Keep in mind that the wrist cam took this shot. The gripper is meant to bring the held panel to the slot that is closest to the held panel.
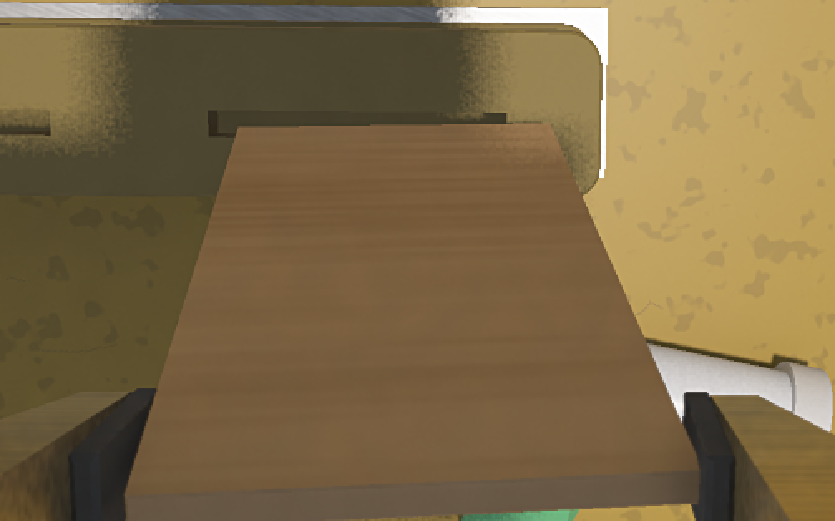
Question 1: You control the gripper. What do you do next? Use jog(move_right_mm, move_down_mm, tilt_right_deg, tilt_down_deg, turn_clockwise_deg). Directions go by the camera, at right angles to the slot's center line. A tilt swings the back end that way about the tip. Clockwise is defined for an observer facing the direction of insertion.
jog(-6.4, -0.3, -6, -10, 0)
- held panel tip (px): (396, 135)
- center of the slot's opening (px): (357, 125)
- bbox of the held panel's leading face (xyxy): [238, 123, 550, 147]
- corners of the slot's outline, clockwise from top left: (207, 110), (507, 113), (507, 139), (208, 137)
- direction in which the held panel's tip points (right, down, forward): [-0.13, -0.36, 0.92]
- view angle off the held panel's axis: 16°

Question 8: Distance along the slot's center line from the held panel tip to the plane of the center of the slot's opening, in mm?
Hard to tell from nearly end-on: about 5 to 26 mm. A side view would help.
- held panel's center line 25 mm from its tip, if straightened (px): (374, 157)
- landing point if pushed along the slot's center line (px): (404, 127)
